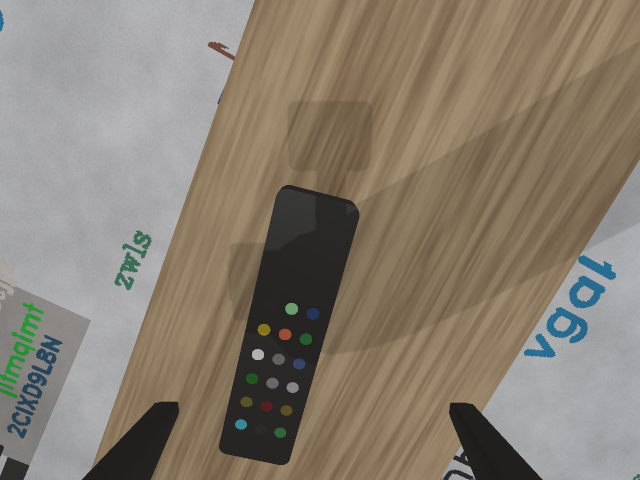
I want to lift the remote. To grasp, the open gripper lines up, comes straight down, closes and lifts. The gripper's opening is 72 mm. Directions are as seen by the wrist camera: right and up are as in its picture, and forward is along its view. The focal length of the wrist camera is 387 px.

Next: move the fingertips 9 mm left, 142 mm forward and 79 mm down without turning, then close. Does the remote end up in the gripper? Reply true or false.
false

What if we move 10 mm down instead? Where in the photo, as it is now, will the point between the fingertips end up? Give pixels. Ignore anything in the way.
[315, 444]

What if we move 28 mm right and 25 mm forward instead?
[400, 375]

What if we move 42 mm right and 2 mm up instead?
[471, 401]

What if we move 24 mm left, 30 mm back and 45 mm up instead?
[186, 235]

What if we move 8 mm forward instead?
[315, 395]

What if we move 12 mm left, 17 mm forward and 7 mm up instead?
[275, 360]
